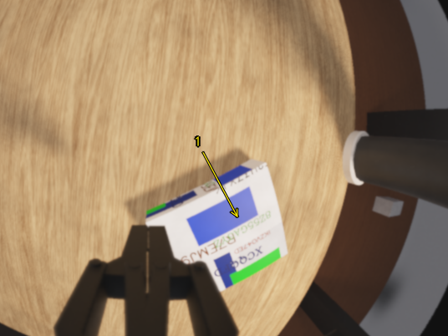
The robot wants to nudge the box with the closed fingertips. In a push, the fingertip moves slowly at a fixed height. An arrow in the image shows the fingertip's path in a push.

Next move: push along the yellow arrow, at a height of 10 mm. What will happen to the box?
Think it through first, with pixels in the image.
The push goes from [203, 152] to [237, 216].
In the image, it goes mostly down.
The center of mass is at [224, 237].
The push's line passes right of the center of mass.
Pushing down, right of the center of mass, turns it clockwise.
Answer: It slides, and turns clockwise by about 25° (seen from above).
